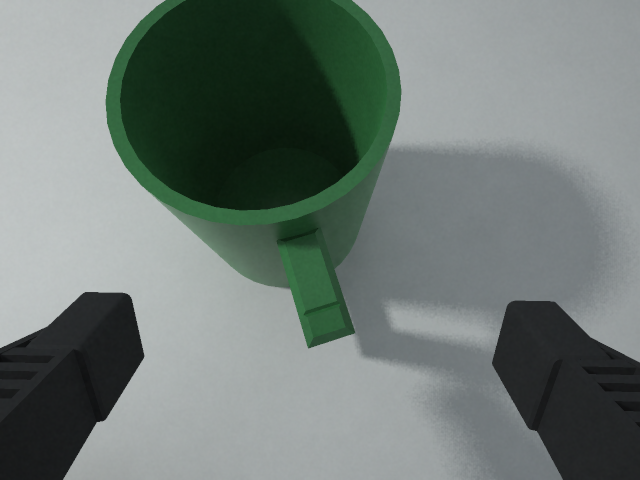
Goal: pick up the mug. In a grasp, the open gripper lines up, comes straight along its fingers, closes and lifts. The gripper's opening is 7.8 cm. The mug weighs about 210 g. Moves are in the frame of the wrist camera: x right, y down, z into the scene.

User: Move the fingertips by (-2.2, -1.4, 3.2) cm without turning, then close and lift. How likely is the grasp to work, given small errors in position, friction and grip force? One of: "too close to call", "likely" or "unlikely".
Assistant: likely

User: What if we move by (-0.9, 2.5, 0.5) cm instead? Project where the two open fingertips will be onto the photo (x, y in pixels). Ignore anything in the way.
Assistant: (109, 427) and (446, 434)

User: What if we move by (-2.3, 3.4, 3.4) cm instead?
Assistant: (116, 412) and (371, 418)

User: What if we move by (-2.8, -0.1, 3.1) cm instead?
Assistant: (94, 300) and (356, 305)

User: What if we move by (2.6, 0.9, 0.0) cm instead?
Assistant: (257, 367) and (616, 375)
